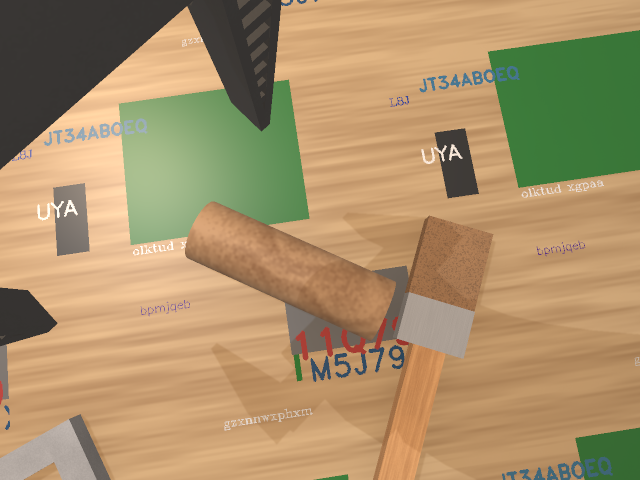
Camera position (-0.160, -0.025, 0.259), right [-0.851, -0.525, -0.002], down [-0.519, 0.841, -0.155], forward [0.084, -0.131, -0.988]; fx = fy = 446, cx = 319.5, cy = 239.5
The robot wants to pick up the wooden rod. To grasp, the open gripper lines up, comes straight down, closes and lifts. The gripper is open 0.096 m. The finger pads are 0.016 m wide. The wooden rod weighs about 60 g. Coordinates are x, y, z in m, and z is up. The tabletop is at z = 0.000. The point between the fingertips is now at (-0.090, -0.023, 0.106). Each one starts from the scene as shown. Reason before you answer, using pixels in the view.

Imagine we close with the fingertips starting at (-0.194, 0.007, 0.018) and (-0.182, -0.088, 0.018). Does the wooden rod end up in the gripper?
Open fingertips: (344, 398) and (415, 232)
Their height above the table: 0.018 m
Way in: clear.
The fingers overlap it by 0.017 m from their tips.
Width at the pads: 0.034 m
Once gripped, the pads press on it about 5° from head-on.
Weight: about 60 g
Center of mass: (290, 269), 0.052 m horizontally from the middle of where it's gripped
The pads can hold that.
Answer: Yes.

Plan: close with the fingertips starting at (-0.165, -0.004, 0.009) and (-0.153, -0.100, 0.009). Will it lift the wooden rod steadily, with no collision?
Open fingertips: (308, 347) and (377, 192)
Their height above the table: 0.009 m
Way in: clear.
The fingers overlap it by 0.026 m from their tips.
Width at the pads: 0.035 m
Once gripped, the pads press on it about 5° from head-on.
Weight: about 60 g
Center of mass: (290, 269), 0.026 m horizontally from the middle of where it's gripped
The pads can hold that.
Answer: Yes

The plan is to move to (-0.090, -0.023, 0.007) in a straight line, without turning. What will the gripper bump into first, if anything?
Path of the gripper's tip: (147, 208) to (214, 247)
Height above the table: 0.106 m to 0.007 m
Nothing is in the way.
Answer: Nothing

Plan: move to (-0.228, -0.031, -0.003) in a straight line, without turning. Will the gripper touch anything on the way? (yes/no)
Path of the gripper's tip: (147, 208) to (427, 365)
Height above the table: 0.106 m to -0.003 m
After 0.152 m, a finger hits the paintbrush at (473, 298).
Answer: yes

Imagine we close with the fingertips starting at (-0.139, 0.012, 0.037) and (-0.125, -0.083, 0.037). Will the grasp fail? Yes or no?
Open fingertips: (243, 353) and (321, 177)
Their height above the table: 0.037 m
Way in: clear.
Between the pads: nothing. They close 0.003 m short of it.
Answer: Yes
